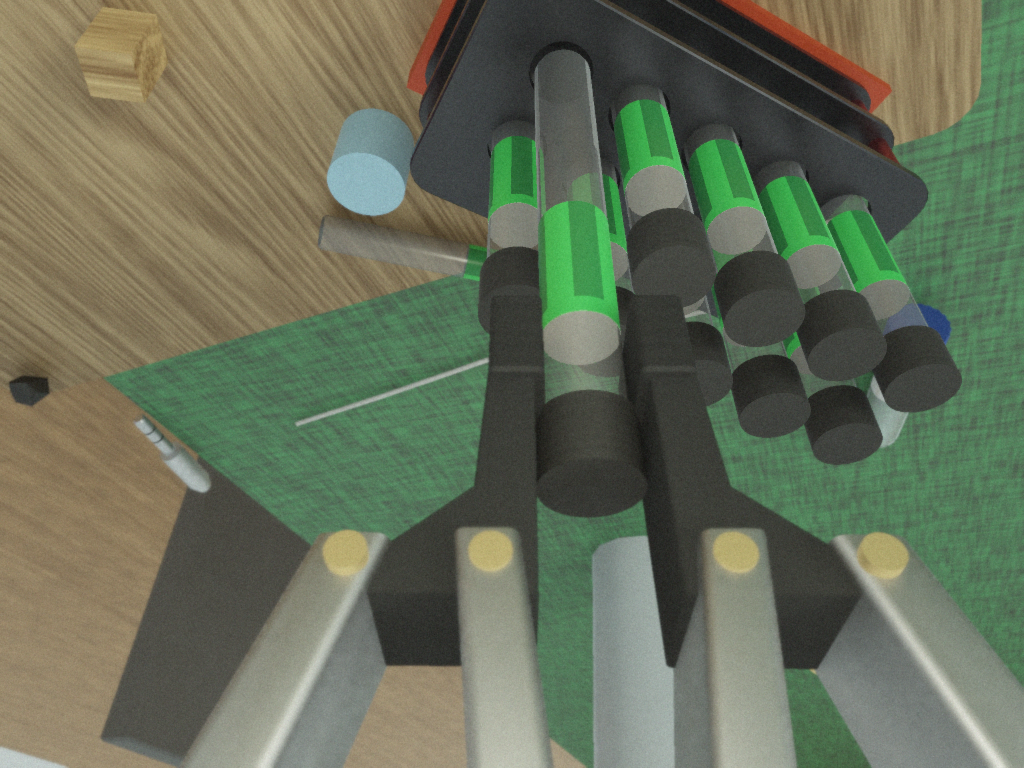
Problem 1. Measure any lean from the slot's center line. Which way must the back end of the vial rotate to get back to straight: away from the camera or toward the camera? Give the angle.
Toward the camera, 3°
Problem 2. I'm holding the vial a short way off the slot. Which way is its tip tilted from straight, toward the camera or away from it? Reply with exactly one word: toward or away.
toward
